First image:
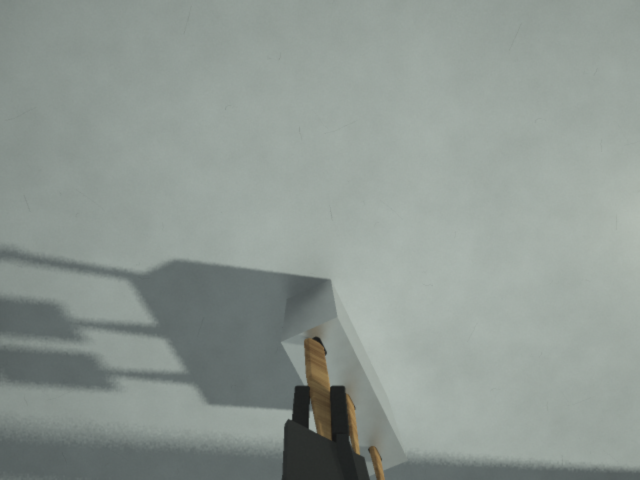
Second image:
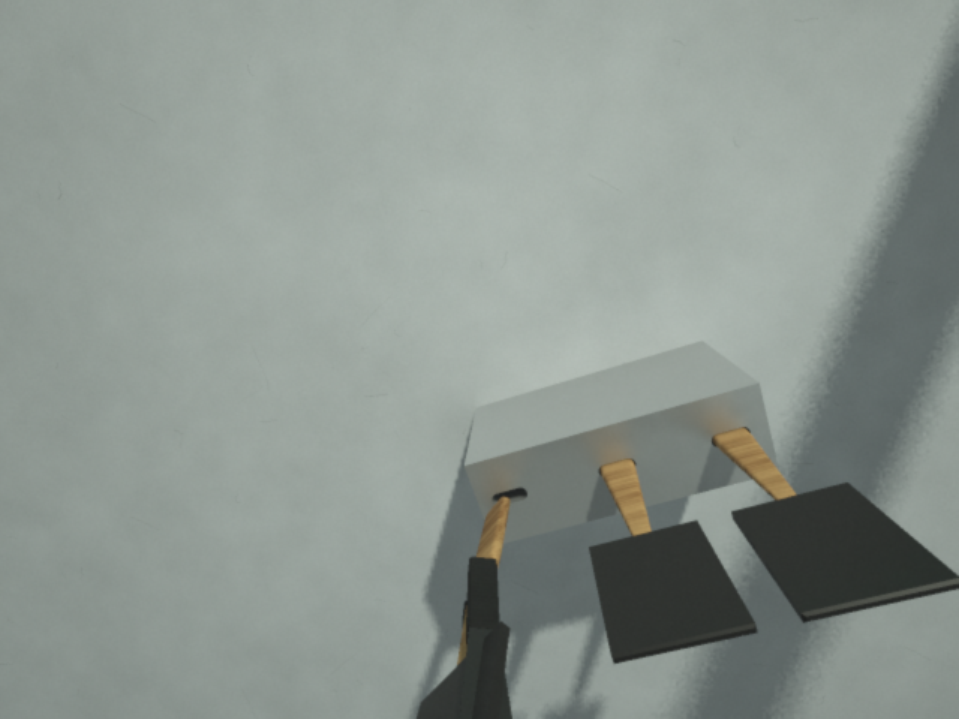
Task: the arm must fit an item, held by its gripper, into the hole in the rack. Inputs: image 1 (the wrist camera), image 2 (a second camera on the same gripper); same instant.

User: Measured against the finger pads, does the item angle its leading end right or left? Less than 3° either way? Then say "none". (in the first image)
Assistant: Left
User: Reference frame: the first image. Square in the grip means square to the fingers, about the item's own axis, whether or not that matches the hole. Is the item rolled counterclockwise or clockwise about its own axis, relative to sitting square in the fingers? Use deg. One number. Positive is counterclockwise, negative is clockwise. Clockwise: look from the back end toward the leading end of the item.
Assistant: -31
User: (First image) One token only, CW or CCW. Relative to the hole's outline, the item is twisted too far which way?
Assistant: CCW
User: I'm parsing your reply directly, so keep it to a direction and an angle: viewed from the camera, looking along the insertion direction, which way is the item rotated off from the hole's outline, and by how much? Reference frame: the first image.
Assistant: counterclockwise 34°
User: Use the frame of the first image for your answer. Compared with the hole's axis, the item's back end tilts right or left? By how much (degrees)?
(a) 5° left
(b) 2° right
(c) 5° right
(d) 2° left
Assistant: b
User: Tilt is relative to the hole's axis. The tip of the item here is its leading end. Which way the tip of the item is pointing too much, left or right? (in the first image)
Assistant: It points too much to the left.
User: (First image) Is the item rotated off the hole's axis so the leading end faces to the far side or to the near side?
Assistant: Far side
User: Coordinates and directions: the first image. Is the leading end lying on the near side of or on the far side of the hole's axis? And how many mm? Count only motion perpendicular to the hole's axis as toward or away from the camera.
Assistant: 3.5 mm to the near side
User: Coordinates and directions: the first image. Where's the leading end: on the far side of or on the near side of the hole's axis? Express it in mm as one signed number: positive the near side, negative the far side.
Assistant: 3.5
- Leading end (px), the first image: [313, 341]
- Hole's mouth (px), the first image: [319, 346]
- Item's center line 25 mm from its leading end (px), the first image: [316, 364]
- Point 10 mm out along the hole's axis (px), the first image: [319, 356]
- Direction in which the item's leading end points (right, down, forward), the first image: [-0.07, -0.16, 0.98]
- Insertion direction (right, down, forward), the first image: [-0.03, -0.24, 0.97]
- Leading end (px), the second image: [499, 504]
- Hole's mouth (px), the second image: [509, 496]
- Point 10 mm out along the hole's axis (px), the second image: [509, 511]
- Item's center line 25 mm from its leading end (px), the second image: [491, 541]
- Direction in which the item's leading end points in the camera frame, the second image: [0.14, -0.22, 0.97]
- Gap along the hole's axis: 0.6 mm
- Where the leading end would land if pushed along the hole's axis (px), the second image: [499, 503]
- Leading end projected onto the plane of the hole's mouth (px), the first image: [313, 341]
